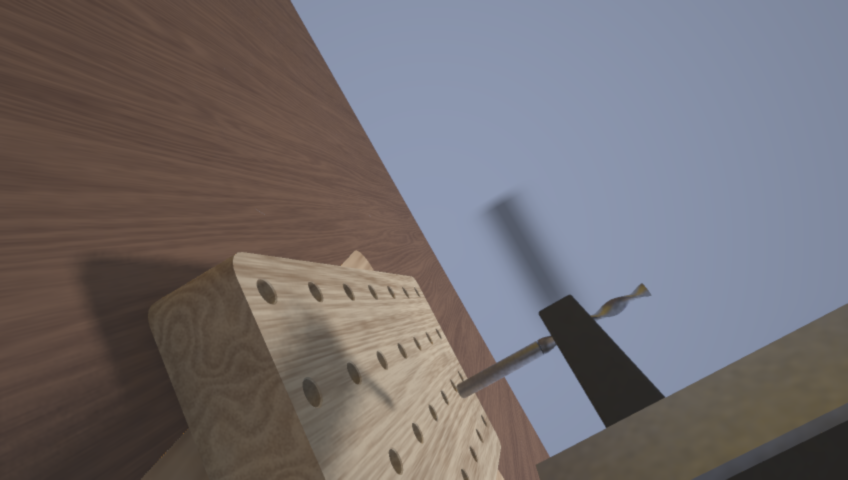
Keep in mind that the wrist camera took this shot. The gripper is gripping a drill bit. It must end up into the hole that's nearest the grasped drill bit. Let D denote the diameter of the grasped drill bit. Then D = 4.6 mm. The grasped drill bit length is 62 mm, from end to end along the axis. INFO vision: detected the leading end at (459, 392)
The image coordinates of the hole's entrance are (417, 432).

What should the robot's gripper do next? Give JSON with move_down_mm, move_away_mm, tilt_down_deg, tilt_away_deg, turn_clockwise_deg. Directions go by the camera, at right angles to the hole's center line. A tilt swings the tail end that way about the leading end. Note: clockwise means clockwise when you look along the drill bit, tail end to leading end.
{"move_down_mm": 4.7, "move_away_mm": 2.3, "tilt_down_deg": 1, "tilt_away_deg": 0, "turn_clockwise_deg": 0}
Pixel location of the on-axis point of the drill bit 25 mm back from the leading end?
(532, 351)
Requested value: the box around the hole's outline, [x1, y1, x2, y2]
[412, 422, 423, 442]
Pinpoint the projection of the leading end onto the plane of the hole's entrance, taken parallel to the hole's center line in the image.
(409, 418)
